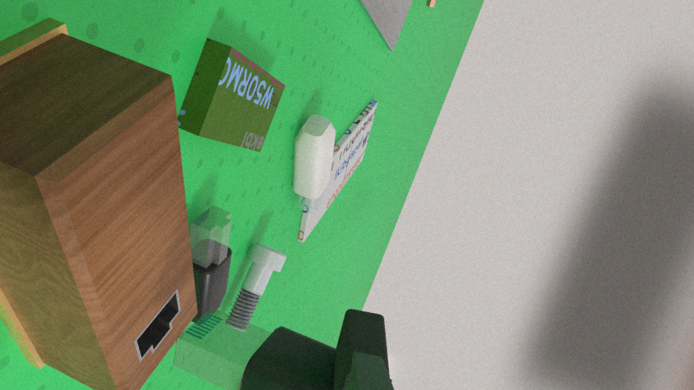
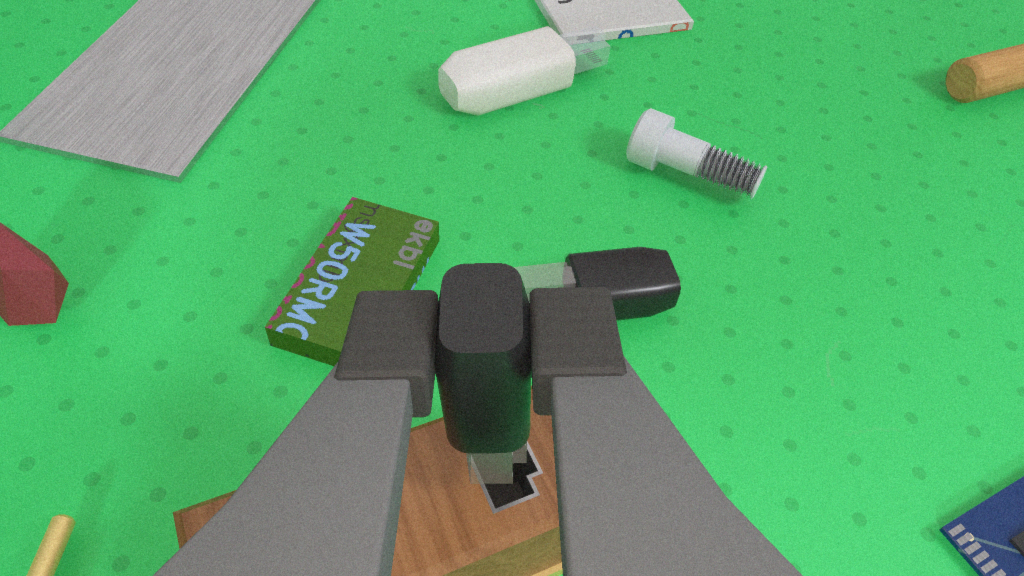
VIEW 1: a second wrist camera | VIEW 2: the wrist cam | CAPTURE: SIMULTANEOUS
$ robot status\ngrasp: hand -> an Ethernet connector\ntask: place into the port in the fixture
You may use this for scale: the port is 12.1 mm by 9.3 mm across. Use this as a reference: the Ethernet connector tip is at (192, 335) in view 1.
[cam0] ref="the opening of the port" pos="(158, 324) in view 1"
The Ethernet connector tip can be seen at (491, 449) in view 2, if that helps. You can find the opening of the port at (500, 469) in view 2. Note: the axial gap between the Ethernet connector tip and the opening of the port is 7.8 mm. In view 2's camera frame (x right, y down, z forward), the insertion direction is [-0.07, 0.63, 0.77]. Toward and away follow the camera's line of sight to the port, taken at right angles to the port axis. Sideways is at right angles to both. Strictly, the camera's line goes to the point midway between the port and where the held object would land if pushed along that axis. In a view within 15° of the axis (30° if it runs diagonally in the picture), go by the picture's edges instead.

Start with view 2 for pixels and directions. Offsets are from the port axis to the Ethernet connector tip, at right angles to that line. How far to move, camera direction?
0.6 mm away from the camera.
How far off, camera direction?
0.6 mm too close to the camera.
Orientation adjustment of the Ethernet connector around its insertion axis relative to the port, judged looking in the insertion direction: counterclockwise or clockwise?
counterclockwise
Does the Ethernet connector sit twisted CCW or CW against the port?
It sits twisted 23° CW.
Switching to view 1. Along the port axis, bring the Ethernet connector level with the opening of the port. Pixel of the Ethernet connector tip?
(158, 318)
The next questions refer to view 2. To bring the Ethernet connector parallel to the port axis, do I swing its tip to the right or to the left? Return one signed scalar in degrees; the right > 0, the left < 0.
-4
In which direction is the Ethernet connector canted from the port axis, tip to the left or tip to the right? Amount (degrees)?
4° right
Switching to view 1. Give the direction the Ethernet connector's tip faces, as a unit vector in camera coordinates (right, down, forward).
[-0.92, -0.31, 0.24]
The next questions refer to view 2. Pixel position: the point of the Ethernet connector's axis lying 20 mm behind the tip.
(487, 386)
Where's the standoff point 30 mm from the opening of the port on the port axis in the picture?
(512, 372)
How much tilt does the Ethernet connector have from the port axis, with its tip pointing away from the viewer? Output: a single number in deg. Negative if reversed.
2
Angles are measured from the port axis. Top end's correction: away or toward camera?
away
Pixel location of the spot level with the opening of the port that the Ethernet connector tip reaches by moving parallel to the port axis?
(489, 471)
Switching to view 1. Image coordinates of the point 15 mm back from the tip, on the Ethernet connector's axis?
(259, 364)
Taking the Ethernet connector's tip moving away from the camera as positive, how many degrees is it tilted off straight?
5°
